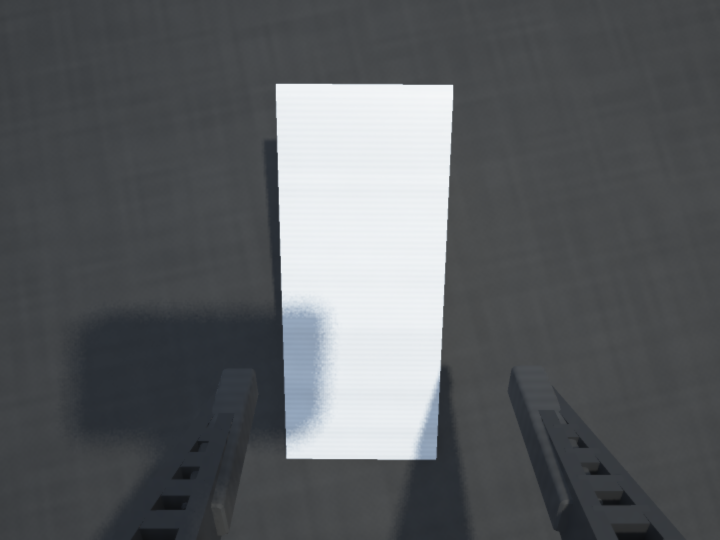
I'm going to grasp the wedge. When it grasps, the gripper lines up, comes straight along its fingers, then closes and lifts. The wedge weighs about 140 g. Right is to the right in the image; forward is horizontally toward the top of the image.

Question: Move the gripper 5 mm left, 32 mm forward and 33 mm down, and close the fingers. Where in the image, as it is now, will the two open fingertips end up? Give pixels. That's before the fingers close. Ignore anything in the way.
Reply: (265, 272) and (461, 270)

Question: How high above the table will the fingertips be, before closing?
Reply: 30 mm

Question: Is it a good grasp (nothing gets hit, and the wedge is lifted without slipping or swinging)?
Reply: No.

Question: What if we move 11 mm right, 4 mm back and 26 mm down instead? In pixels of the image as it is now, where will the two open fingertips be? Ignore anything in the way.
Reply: (313, 392) and (525, 389)

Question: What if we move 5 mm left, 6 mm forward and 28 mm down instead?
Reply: (258, 357) and (466, 355)

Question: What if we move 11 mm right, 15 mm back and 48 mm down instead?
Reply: (315, 421) and (503, 419)

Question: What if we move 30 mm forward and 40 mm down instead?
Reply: (282, 280) and (471, 278)

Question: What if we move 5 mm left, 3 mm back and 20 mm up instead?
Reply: (213, 400) and (510, 397)

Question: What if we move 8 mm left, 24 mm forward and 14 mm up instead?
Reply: (212, 272) and (486, 270)

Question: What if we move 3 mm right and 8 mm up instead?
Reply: (264, 383) and (531, 380)

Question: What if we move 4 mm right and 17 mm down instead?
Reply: (282, 378) and (505, 376)
